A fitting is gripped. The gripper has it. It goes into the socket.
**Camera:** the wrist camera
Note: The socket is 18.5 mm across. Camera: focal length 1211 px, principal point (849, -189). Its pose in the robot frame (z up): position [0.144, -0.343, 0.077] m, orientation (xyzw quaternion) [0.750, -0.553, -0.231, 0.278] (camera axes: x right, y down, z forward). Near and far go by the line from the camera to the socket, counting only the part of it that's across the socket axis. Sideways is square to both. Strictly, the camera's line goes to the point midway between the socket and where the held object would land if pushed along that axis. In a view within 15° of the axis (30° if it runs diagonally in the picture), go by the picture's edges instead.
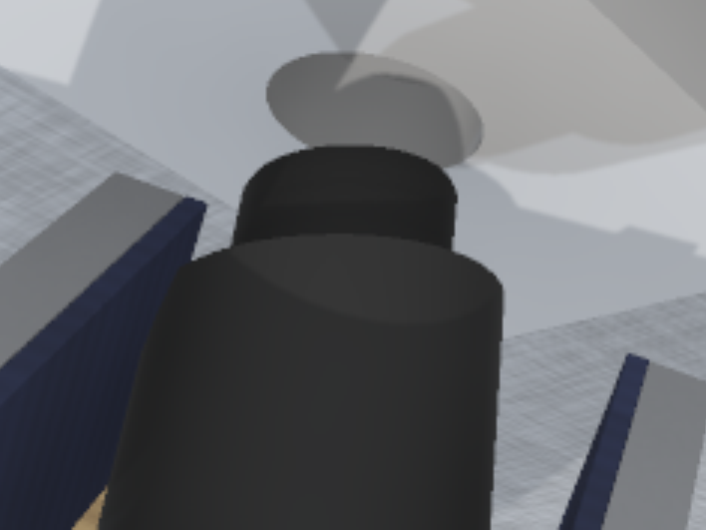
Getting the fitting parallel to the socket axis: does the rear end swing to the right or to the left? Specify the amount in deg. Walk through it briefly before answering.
Tip at (353, 190)
20 mm back along its center line: (315, 445)
If it were straight, that would be at (259, 438)
The difference has a component of 54.8 px to the right
At about 14.22 px/mm, that's 54.8 / 14.22 = 3.9 mm
Its rear end leans asin(3.9 / 20) = 11° that way, so its tip points to the left
Final answer: left, 11°

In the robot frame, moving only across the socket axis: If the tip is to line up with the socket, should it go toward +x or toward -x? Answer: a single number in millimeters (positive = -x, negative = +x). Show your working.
Move to the right ≈ -0.4 mm, along [-0.16, -0.99, 0.00]
Move away from the viewer ≈ -2.9 mm, along [-0.99, 0.16, 0.00]
x: -0.4 × -0.16 + -2.9 × -0.99 = 2.9 mm
Final answer: -2.9

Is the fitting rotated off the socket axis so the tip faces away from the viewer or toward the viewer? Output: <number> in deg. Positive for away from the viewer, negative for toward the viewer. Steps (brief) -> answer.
If it were straight, the fitting would be seen about 63° from end-on
It's seen about 64° from end-on
Its rear end leans 64 - 63 = 1° away from the viewer, so its tip points toward the viewer
Final answer: -1

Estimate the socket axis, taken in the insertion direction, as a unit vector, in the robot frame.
[0.00, 0.00, -1.00]

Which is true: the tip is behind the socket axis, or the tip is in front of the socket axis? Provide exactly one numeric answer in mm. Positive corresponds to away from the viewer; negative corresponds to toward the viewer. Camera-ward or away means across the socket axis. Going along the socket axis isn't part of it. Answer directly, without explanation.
2.9

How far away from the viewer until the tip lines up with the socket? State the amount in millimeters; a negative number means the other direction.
-2.9

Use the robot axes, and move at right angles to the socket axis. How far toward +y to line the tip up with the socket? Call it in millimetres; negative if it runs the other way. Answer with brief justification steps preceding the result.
Move to the right ≈ -0.4 mm, along [-0.16, -0.99, 0.00]
Move away from the viewer ≈ -2.9 mm, along [-0.99, 0.16, 0.00]
y: -0.4 × -0.99 + -2.9 × 0.16 = -0.1 mm
Final answer: -0.1

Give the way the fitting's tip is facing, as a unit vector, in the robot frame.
[0.05, 0.19, -0.98]

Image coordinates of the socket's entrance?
(376, 115)

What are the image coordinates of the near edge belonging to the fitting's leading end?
(371, 145)

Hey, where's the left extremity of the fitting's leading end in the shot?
(250, 182)

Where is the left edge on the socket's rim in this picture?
(267, 86)

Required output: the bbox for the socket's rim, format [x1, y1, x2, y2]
[266, 51, 483, 173]

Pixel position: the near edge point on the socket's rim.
(397, 59)

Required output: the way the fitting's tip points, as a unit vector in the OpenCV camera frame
[-0.13, -0.74, 0.66]

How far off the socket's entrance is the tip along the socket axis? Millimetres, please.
5.5 mm

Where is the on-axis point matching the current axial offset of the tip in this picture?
(354, 172)

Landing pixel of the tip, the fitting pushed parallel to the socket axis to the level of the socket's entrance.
(375, 133)

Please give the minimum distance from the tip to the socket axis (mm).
2.9 mm

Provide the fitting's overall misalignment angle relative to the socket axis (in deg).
11°
